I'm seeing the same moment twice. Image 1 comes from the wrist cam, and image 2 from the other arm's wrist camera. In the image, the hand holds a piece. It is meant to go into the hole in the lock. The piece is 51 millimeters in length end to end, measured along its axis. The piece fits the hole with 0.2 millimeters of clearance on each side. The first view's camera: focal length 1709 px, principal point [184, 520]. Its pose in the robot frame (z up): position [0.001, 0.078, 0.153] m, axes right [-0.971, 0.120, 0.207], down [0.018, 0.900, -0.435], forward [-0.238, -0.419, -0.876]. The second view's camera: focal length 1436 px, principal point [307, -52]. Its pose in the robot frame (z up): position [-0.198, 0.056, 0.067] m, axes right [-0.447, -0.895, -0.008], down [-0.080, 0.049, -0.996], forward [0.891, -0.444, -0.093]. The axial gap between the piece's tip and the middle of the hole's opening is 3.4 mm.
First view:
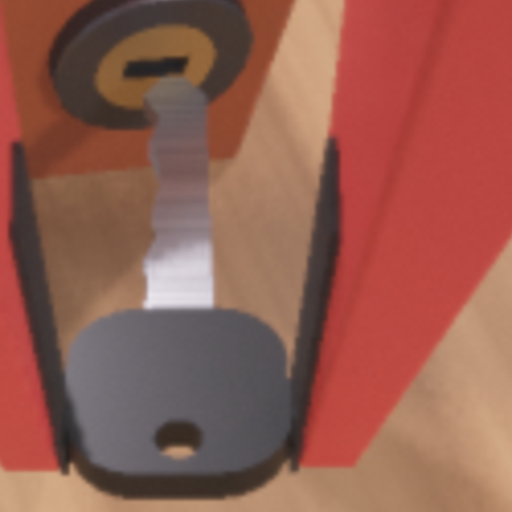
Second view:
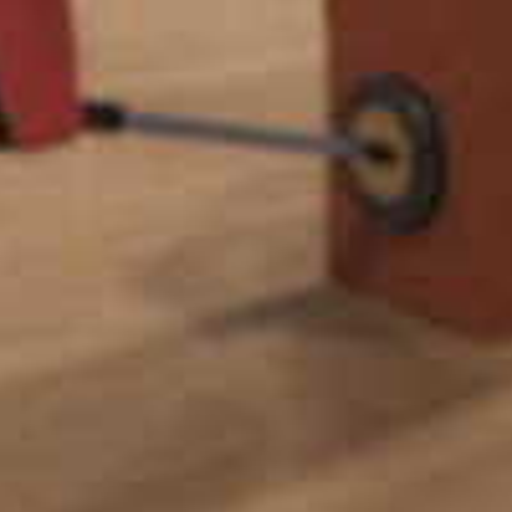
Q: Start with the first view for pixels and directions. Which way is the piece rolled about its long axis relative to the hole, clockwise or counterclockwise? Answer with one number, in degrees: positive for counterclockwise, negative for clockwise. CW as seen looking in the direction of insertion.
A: 11
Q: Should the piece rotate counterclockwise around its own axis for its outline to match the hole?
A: no
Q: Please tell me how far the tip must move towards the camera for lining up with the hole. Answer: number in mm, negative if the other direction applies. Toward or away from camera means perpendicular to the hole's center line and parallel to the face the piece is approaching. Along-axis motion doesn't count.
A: -0.7
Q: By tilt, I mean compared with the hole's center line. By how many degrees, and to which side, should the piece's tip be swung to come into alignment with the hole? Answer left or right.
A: 11 degrees, left
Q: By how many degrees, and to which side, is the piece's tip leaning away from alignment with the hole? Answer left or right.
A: 11 degrees, right
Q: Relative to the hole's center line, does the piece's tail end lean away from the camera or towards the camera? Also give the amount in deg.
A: towards, 18°
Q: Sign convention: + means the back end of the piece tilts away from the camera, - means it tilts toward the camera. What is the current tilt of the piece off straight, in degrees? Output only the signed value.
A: -18
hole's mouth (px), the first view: [155, 67]
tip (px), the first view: [173, 86]
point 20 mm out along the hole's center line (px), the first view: [211, 230]
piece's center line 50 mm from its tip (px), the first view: [179, 476]
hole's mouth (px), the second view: [380, 154]
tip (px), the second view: [363, 150]
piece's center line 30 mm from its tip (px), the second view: [136, 123]
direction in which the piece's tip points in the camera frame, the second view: [0.94, 0.16, 0.32]
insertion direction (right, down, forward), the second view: [0.81, -0.06, 0.58]
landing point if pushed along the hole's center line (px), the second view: [384, 147]
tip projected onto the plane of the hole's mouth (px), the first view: [164, 59]
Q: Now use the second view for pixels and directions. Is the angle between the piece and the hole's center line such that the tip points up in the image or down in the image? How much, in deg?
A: down, 16°
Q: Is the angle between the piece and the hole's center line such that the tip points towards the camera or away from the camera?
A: towards
